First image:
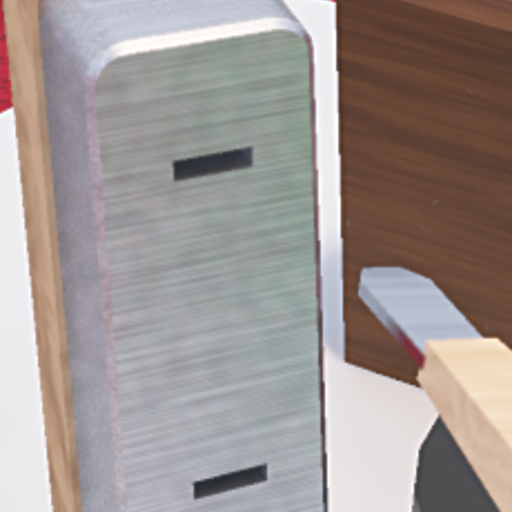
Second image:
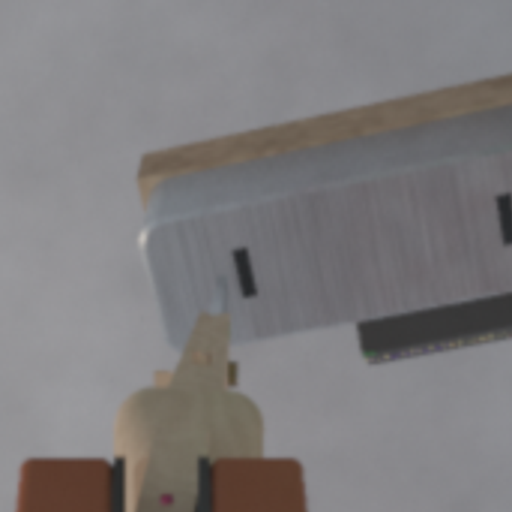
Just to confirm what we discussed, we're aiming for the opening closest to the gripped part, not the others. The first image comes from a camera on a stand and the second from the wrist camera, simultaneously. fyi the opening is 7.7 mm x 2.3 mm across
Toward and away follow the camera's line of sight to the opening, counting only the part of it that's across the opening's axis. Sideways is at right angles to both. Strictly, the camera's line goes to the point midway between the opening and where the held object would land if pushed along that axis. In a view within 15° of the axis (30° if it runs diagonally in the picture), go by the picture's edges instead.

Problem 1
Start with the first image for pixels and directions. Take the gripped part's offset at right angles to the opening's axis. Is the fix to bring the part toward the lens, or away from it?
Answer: Toward the lens, 3 mm.
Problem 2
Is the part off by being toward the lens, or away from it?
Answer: Away from the lens, 3 mm.
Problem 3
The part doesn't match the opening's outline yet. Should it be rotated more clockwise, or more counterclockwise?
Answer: It should be rotated more counterclockwise.
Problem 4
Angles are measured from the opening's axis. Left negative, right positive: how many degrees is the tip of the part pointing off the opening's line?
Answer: -3.3°
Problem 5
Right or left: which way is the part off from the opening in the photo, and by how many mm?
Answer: Right, 7 mm
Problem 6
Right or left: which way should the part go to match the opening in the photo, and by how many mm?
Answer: Left, 7 mm
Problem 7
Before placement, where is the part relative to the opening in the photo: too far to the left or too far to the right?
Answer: It's too far to the right.
